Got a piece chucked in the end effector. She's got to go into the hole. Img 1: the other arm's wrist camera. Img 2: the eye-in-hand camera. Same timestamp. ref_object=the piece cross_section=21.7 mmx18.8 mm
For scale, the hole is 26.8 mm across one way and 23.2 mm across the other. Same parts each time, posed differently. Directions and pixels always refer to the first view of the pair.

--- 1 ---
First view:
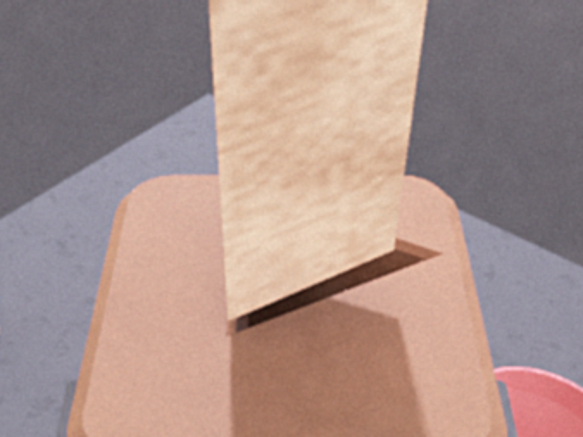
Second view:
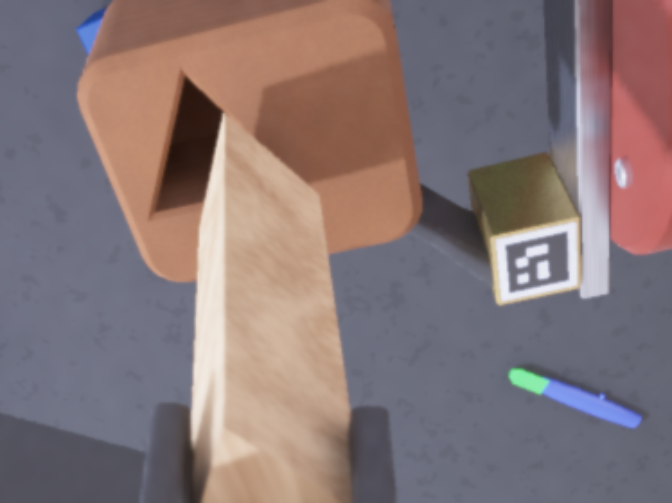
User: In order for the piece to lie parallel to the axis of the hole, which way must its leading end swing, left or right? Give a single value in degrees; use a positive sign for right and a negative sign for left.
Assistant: 1
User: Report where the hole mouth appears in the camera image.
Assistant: (302,253)
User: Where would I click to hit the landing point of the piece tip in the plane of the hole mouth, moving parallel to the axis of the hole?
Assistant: (283,284)
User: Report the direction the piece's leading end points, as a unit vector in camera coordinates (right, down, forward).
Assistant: [-0.01, 0.63, 0.78]

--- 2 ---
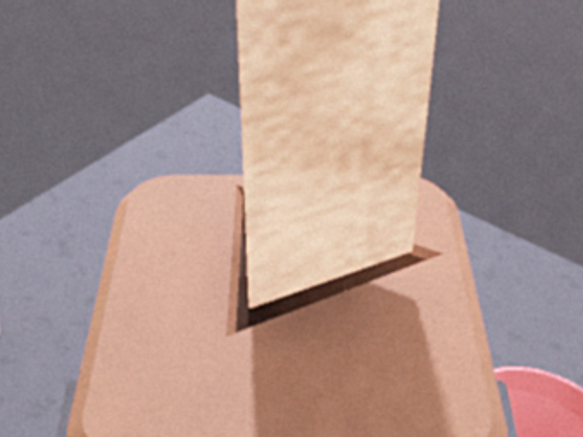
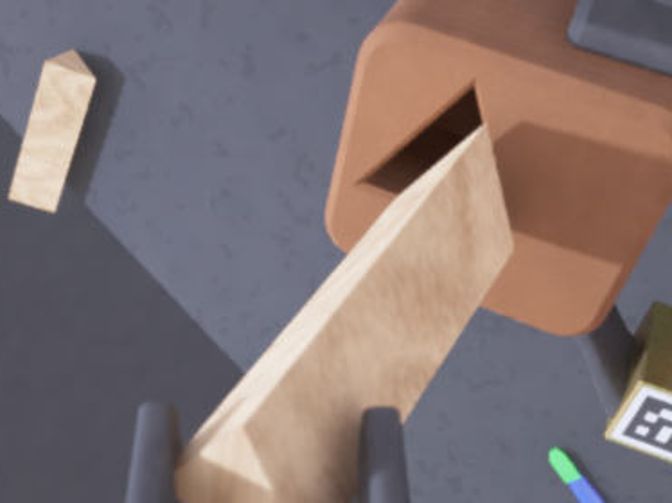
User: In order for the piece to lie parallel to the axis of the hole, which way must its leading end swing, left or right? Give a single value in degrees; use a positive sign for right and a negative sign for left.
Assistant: 0
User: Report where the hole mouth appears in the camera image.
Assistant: (302,253)
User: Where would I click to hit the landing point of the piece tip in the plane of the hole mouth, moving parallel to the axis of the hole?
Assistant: (303,275)
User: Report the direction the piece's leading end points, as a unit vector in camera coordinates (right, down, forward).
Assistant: [0.00, 0.74, 0.67]
